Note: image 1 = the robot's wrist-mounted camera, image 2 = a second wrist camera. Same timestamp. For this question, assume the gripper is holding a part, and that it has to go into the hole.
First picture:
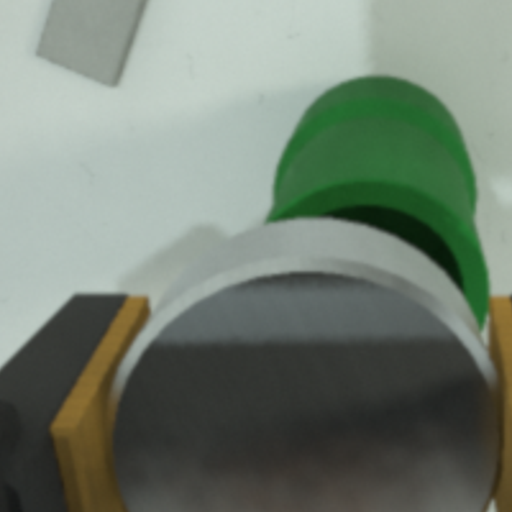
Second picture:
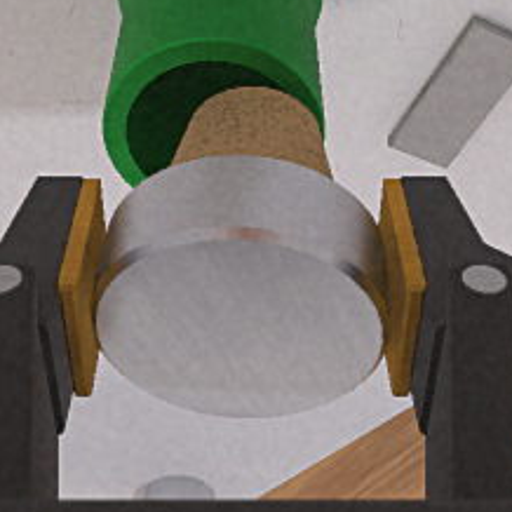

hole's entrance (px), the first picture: (367, 297)
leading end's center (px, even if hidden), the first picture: (322, 299)
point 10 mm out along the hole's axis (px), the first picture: (364, 331)
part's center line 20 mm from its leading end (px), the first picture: (316, 367)
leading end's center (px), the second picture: (254, 141)
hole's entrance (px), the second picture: (213, 136)
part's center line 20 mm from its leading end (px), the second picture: (246, 238)
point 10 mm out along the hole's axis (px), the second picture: (211, 179)
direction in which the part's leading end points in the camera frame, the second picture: [0.06, -0.72, 0.69]
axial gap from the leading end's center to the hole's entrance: 0.9 mm
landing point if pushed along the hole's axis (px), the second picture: (254, 137)
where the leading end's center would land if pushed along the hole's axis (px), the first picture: (322, 296)

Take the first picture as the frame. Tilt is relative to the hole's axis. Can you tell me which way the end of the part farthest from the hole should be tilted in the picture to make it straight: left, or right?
Left

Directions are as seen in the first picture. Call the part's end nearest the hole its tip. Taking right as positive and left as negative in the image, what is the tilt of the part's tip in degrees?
-3°

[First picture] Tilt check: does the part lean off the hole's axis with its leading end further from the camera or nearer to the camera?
further

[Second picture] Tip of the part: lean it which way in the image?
Left

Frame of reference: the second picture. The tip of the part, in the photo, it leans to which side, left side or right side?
right
